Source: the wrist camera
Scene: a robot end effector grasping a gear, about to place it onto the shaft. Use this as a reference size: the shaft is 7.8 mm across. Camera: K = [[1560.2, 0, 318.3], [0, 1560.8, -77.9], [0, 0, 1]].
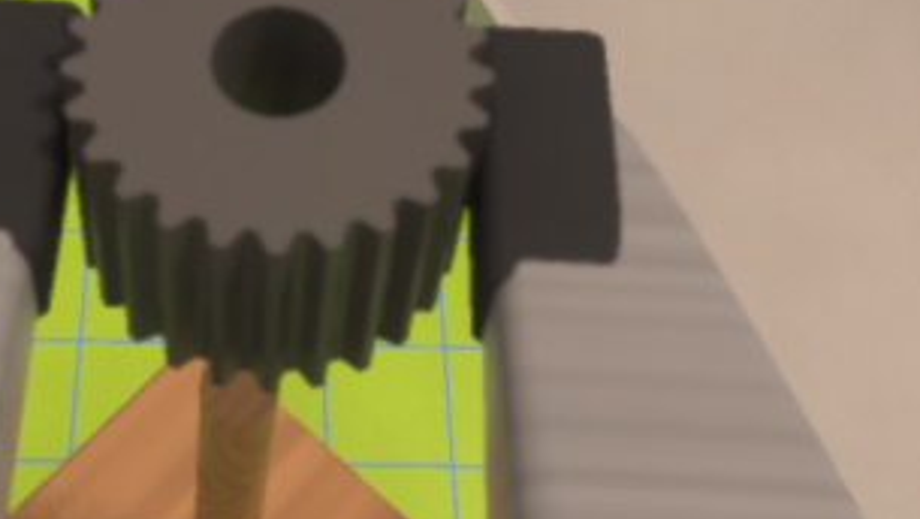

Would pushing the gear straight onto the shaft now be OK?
No. Shift the gear 1.2 mm left and 1.9 mm away from the camera. Then guide it straight on.
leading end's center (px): (270, 213)
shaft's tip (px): (240, 384)
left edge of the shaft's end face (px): (200, 381)
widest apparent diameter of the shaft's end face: 80 px
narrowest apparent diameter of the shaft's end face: 76 px
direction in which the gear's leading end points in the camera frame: [-0.05, 0.65, 0.76]
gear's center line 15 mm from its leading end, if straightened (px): (281, 106)
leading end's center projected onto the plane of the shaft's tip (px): (250, 405)
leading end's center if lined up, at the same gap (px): (257, 190)
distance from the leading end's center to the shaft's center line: 2.3 mm
